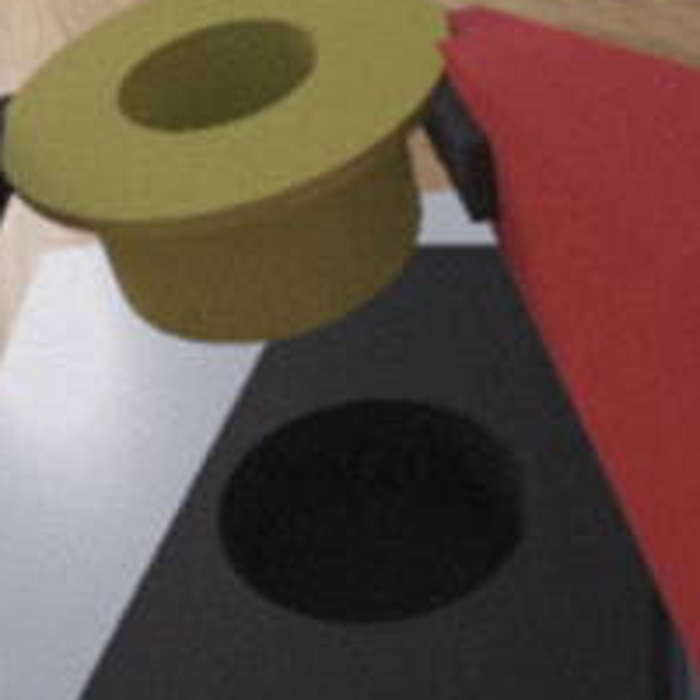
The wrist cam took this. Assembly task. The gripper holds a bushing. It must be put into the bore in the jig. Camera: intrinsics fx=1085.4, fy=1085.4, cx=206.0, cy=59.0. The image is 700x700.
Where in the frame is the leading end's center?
(265, 229)

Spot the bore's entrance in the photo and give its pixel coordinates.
(368, 496)

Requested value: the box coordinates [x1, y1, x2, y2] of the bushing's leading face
[116, 137, 422, 344]

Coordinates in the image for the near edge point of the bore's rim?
(397, 621)

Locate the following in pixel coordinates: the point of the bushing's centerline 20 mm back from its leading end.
(217, 75)

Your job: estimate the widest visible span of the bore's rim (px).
312 px

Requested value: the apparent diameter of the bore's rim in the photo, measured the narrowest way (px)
223 px

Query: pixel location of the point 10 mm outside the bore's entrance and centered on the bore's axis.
(355, 425)

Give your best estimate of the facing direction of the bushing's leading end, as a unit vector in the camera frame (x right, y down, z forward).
[0.27, 0.85, 0.46]

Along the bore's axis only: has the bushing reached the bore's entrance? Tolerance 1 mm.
no

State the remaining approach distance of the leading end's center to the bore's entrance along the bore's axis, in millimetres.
34.7 mm

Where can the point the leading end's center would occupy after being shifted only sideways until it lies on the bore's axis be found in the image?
(318, 233)

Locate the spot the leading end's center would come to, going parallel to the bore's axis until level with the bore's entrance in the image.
(318, 486)

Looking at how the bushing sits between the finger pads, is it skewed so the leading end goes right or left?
right

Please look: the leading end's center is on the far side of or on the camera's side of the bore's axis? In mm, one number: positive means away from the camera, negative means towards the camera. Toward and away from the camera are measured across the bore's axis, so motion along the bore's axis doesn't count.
+3.1

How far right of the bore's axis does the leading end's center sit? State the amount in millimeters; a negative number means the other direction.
-5.5

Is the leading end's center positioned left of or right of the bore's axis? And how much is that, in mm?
left, 5.5 mm

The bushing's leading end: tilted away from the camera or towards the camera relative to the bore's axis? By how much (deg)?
away, 10°

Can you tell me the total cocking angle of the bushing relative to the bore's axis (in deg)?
11°

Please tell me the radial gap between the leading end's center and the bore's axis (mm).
6.3 mm
